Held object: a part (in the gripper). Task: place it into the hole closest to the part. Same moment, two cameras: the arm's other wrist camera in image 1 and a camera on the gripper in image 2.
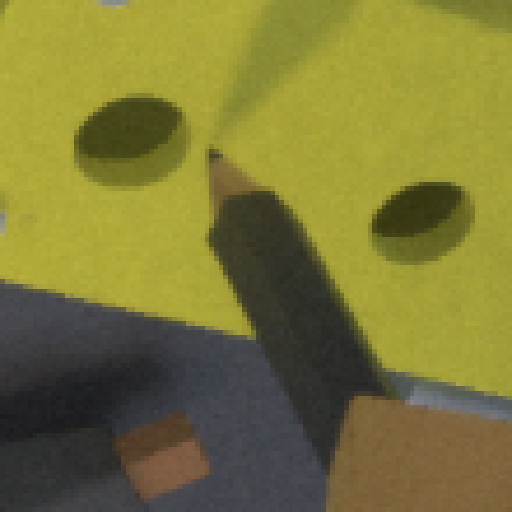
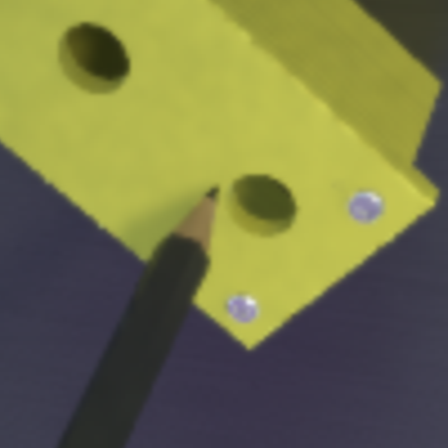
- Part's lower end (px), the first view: (211, 151)
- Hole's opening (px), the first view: (133, 143)
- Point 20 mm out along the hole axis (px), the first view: (196, 324)
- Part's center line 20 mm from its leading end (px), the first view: (286, 290)
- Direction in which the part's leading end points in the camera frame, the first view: [-0.37, -0.60, 0.71]
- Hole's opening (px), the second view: (261, 206)
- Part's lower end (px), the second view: (216, 187)
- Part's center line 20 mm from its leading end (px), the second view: (158, 307)
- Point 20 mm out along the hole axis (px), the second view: (214, 307)
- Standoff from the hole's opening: 0.7 mm
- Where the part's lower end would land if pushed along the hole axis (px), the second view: (218, 183)
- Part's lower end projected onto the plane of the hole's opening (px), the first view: (208, 145)
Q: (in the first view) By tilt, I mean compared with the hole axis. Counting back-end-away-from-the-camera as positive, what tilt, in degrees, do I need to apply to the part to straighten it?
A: 10 degrees
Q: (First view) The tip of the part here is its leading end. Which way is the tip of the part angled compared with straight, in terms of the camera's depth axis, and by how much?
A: Away from the camera, 10°
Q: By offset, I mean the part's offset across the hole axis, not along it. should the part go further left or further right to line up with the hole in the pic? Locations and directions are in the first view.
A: further left
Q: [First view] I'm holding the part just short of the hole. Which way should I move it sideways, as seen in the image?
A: Left.
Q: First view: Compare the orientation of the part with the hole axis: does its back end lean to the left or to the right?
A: Right
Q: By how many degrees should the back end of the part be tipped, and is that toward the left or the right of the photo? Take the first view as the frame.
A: 4°, toward the left.
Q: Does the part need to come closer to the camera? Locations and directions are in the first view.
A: Yes.
